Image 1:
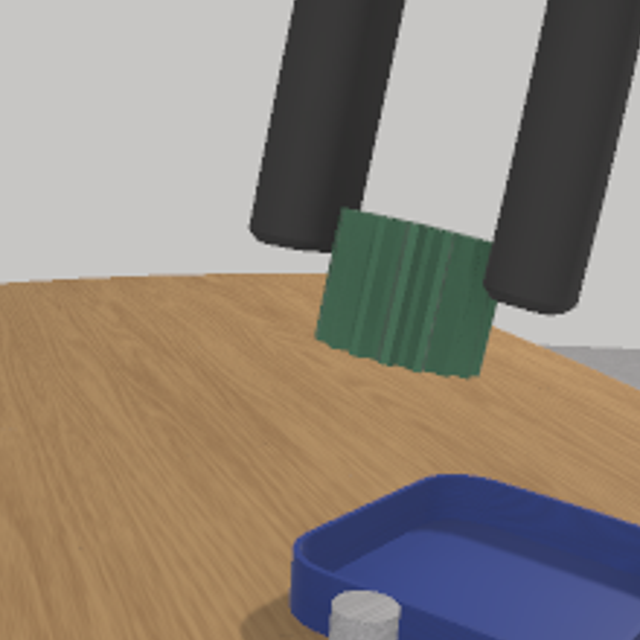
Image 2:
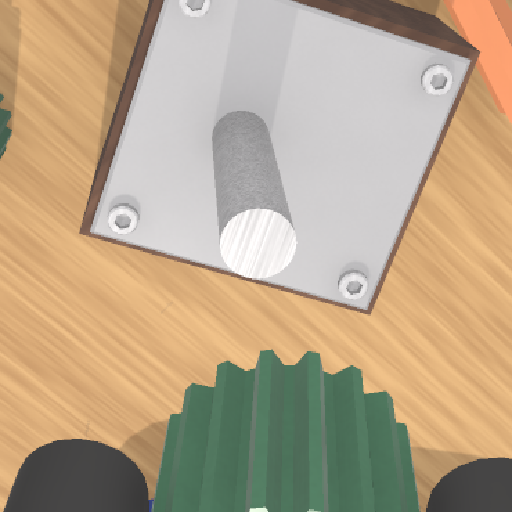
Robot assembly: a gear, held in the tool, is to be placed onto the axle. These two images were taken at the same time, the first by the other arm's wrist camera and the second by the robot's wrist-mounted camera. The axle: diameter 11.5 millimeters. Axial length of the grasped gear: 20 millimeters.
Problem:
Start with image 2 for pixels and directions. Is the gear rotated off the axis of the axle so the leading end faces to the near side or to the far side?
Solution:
near side
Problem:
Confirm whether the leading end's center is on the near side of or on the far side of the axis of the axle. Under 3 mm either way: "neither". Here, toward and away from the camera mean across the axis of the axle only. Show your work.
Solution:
Image 2: leading end at (286, 449), axle at (258, 244)
Image 1: leading end at (397, 354), axle at (366, 605)
Let g be the gap along the axis, d the offset away from image 2's camera, and s the offset to the right in image 2
s ≈ -0.5 mm
In image 2 it looks 21.9 mm out along the axis: 0.44 g + 0.9 d = 21.9
In image 1 it looks 39.1 mm out along the axis: 0.89 g + 0.45 d + 0.08 s = 39.1
Solving: g = 42.1 mm, d = 3.8 mm
Answer: far side
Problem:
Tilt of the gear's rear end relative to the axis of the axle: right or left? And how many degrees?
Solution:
left, 7°
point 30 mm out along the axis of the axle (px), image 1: (382, 433)
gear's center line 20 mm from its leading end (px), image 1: (426, 228)
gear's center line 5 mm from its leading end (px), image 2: (286, 485)
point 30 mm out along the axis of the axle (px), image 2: (276, 355)
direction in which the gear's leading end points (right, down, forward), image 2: [0.05, -0.38, 0.92]
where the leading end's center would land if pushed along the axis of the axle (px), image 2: (258, 267)
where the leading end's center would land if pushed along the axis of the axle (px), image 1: (374, 596)
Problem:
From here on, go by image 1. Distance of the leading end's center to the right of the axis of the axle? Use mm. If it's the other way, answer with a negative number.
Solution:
1.2
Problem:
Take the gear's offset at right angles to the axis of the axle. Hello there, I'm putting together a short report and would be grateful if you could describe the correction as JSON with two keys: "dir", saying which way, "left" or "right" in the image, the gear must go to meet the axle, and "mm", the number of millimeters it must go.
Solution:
{"dir": "left", "mm": 1.2}
